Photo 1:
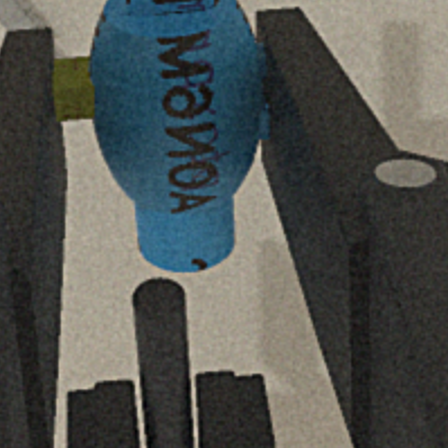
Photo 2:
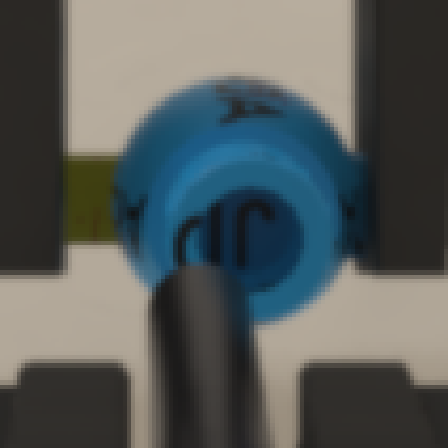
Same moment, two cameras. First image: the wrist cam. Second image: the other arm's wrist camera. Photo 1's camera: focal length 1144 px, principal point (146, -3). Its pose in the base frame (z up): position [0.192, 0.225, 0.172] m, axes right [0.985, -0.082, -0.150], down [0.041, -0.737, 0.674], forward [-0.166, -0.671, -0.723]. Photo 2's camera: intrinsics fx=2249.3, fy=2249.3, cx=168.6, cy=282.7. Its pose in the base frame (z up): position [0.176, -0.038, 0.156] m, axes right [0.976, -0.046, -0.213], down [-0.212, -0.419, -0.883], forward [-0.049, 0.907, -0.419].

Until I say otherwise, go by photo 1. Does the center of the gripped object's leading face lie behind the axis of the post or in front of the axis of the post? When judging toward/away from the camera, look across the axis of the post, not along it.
in front
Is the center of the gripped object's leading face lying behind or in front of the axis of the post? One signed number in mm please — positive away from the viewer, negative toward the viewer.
-1.8
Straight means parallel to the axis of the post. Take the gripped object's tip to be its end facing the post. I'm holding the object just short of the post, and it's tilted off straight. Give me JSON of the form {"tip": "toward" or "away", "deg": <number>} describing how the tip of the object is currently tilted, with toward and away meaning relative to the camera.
{"tip": "toward", "deg": 7.0}
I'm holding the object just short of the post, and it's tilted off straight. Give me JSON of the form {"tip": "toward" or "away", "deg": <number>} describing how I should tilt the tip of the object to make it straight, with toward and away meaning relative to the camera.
{"tip": "away", "deg": 7.0}
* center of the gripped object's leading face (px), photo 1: (186, 241)
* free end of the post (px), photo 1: (158, 298)
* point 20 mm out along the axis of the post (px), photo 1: (150, 184)
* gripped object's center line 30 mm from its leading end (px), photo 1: (171, 27)
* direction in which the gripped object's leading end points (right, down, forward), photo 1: [0.07, 0.89, 0.45]
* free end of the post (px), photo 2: (199, 315)
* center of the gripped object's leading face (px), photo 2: (250, 240)
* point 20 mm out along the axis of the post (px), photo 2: (192, 235)
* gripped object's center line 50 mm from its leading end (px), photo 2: (219, 161)
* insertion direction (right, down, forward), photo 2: [0.01, 0.28, -0.96]
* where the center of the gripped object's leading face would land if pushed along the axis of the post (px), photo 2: (259, 287)
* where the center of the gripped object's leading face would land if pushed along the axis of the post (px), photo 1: (190, 306)
